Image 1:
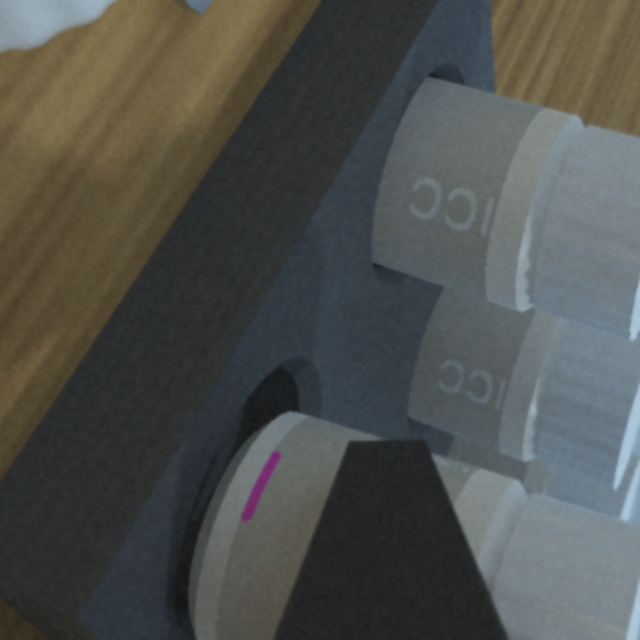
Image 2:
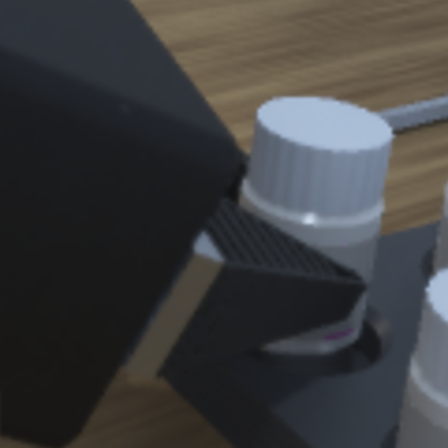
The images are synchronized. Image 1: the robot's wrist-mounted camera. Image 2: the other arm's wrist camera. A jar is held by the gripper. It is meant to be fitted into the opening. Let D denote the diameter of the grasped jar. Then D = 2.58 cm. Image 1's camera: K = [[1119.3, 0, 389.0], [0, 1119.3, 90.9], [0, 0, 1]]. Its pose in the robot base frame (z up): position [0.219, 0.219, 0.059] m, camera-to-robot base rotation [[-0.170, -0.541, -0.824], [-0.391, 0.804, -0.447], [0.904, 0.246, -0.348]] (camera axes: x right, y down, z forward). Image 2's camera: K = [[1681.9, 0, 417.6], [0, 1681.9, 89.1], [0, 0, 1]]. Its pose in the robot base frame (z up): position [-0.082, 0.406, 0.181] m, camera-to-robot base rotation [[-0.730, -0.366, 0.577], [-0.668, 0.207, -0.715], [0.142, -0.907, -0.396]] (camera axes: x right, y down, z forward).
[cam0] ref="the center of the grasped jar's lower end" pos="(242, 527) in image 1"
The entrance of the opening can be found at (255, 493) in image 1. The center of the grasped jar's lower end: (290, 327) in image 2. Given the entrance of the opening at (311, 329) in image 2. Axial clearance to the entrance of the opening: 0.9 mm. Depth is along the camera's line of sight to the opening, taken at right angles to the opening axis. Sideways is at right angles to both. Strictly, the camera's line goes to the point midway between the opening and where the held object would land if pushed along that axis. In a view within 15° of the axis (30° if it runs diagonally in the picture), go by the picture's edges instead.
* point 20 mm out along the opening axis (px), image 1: (422, 565)
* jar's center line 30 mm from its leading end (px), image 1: (513, 623)
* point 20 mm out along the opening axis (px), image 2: (324, 235)
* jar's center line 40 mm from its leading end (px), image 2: (324, 128)
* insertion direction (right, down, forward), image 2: [-0.14, 0.91, 0.40]
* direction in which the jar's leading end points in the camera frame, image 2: [-0.17, 0.93, 0.34]
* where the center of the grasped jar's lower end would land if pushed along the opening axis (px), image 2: (290, 331)
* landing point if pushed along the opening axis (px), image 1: (235, 524)
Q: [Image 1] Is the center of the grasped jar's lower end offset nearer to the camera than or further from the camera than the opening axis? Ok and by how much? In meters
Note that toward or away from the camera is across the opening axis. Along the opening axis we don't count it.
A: nearer, 0.0022 m
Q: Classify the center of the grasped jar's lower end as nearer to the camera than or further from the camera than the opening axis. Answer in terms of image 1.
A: nearer
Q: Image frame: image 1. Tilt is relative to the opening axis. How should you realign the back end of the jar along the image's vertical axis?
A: Tilt it down
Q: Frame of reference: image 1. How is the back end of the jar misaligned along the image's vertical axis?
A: Tilted up
